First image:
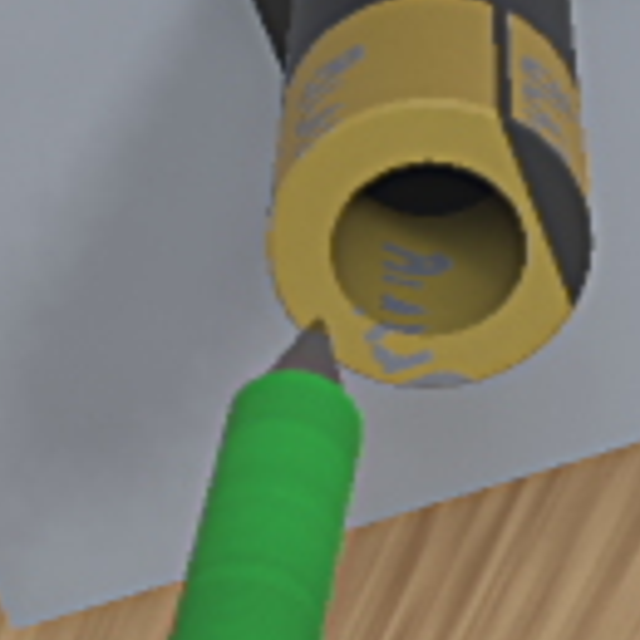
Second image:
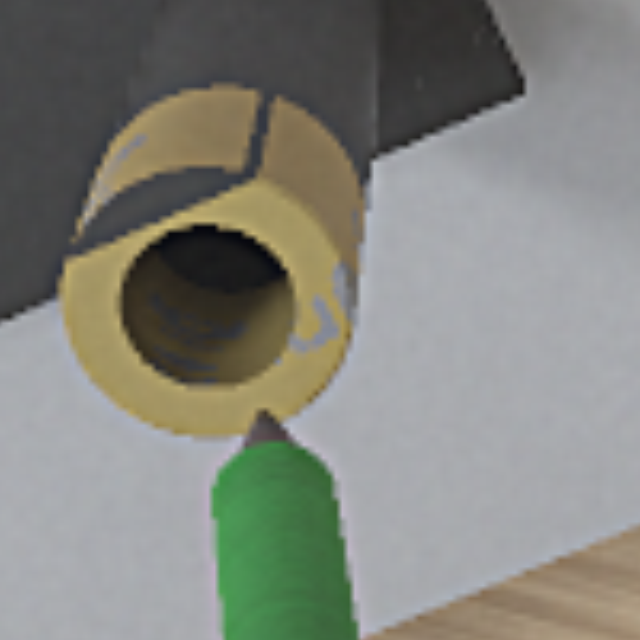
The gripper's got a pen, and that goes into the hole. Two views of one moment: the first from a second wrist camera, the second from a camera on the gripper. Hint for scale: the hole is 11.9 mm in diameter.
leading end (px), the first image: [318, 323]
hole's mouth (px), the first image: [428, 250]
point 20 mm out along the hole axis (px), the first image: [426, 414]
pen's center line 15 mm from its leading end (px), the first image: [283, 474]
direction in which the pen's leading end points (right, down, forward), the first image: [0.21, -0.61, 0.76]
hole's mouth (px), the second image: [207, 307]
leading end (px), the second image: [264, 413]
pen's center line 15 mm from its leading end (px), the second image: [278, 535]
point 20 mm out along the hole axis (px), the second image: [178, 437]
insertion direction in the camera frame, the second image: [0.00, -0.38, 0.93]
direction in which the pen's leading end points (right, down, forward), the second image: [-0.13, -0.46, 0.88]
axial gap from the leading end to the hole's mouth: 3.3 mm
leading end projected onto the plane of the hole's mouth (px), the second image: [267, 392]
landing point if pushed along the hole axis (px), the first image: [320, 298]
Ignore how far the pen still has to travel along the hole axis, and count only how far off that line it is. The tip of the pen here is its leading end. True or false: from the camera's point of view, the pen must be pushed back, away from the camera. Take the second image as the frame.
False
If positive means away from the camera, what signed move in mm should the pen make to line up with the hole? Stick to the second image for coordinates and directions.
-5.3 mm
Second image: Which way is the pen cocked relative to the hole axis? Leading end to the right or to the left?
left
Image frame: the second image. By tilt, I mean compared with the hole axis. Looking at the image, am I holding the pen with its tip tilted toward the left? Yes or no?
Yes
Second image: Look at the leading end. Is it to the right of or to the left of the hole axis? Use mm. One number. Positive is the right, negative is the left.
5.0
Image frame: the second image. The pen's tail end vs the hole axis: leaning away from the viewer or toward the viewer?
away
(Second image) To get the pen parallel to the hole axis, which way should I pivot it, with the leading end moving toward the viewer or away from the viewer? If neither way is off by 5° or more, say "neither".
neither
